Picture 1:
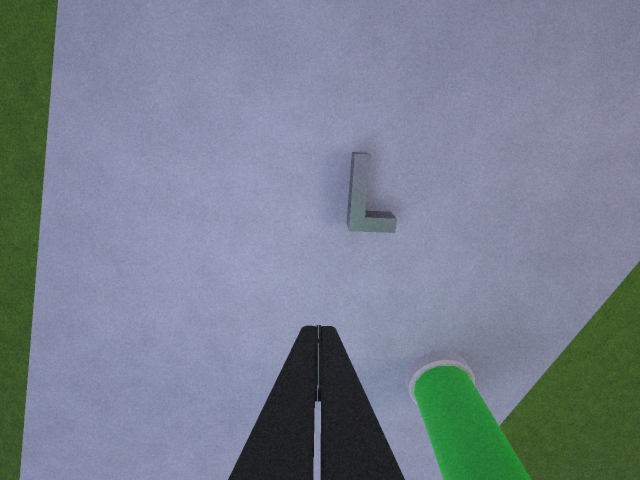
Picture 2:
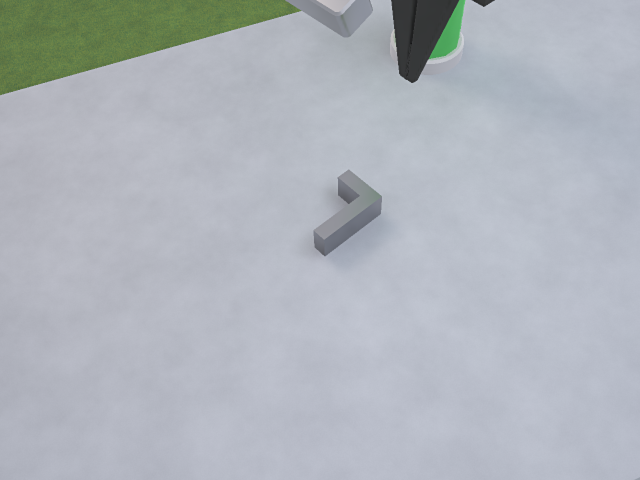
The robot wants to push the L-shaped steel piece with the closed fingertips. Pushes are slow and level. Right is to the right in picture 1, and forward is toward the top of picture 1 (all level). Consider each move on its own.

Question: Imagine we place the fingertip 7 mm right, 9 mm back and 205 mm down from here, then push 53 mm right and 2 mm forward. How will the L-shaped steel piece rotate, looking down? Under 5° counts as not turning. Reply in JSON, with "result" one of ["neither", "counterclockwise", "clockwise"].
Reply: {"result": "counterclockwise"}

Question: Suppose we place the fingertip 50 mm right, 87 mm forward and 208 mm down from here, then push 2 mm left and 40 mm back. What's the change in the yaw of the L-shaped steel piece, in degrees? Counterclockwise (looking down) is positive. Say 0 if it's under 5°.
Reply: 0

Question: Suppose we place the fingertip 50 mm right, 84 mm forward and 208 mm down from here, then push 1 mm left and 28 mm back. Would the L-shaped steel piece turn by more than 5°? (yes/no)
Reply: no

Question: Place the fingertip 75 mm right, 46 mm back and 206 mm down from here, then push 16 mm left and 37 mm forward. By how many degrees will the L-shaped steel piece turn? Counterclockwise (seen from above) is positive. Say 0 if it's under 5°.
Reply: 0

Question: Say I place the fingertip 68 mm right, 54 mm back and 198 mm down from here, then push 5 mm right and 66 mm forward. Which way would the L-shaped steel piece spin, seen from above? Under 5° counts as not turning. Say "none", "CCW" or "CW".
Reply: CCW

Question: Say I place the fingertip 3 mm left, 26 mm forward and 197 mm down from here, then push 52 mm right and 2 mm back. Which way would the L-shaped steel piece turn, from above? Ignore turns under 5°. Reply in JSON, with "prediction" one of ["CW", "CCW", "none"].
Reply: {"prediction": "CW"}

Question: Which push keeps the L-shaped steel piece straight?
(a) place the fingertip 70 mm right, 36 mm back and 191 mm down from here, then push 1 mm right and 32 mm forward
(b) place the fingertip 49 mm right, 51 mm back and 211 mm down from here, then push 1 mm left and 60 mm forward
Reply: (b)

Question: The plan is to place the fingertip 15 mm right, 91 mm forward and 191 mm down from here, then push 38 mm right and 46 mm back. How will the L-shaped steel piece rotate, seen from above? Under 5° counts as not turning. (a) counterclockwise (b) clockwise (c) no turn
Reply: b

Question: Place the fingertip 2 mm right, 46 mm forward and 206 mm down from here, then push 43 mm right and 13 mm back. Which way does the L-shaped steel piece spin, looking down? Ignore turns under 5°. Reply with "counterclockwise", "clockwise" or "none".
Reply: clockwise

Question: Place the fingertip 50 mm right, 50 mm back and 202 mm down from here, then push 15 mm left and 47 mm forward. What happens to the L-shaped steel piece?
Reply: It slides, and turns clockwise by about 5° (seen from above).
